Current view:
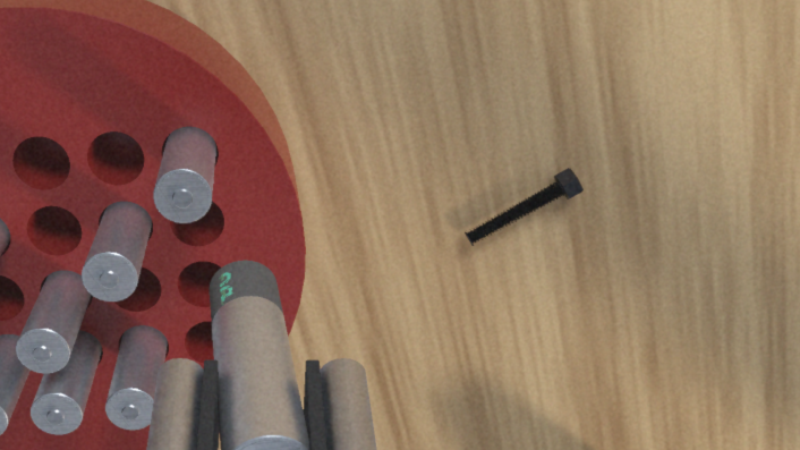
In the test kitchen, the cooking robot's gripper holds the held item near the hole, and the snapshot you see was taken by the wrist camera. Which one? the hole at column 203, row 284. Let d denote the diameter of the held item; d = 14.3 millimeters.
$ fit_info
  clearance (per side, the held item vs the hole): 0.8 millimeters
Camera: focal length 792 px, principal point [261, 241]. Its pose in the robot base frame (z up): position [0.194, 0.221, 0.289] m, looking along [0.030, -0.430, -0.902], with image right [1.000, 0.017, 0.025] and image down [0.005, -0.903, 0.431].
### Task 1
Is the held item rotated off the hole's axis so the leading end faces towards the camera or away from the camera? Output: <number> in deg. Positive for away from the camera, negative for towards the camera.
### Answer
-5
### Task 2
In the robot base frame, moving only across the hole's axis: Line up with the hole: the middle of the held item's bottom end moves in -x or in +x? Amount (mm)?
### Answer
-x, 11.4 mm
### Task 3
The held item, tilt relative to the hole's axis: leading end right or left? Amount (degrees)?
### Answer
left, 5 degrees
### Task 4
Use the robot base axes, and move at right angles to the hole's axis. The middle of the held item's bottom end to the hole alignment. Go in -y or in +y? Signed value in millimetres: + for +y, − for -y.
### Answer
-35.2
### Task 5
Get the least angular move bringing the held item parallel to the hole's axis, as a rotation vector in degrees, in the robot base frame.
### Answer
[-6, -4, 0]
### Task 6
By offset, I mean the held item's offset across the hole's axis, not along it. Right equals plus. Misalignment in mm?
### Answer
9.8 mm
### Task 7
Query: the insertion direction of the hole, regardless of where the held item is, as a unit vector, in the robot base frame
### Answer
[0.00, 0.00, -1.00]
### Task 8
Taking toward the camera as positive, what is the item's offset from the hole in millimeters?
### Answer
35.7 mm
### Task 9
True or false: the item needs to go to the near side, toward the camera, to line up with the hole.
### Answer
False
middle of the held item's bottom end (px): [243, 288]
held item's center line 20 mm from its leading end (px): [251, 348]
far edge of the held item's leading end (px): [241, 315]
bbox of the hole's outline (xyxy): [177, 261, 230, 307]
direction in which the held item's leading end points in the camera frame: [-0.10, -0.52, 0.85]
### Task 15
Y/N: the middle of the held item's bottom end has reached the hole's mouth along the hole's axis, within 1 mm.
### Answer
no
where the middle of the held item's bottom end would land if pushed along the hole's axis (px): [242, 175]
